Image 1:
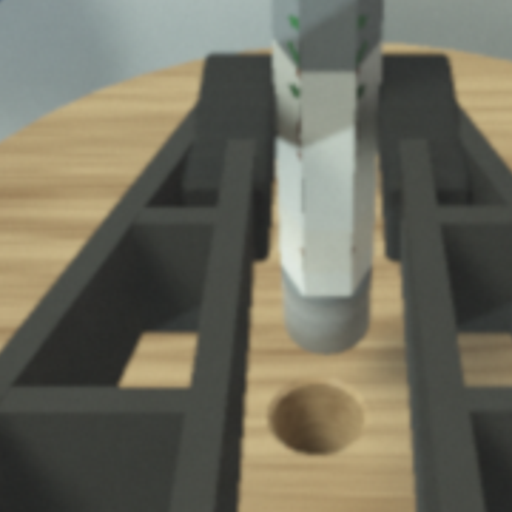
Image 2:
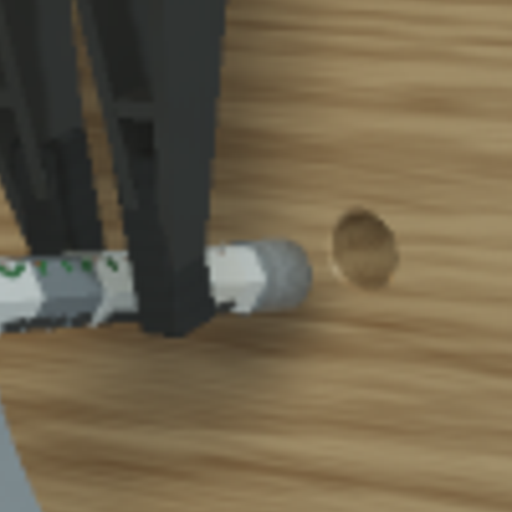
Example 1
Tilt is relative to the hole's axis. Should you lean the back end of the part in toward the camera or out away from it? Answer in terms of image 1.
away
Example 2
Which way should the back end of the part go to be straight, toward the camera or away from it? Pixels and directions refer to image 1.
Away from the camera, by 9.4°.
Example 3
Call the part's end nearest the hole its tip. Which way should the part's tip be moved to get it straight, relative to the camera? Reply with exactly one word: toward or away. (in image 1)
toward
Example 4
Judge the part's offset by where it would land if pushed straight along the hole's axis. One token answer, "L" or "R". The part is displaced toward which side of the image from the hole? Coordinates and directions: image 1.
R
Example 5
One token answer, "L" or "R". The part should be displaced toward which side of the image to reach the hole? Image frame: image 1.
L
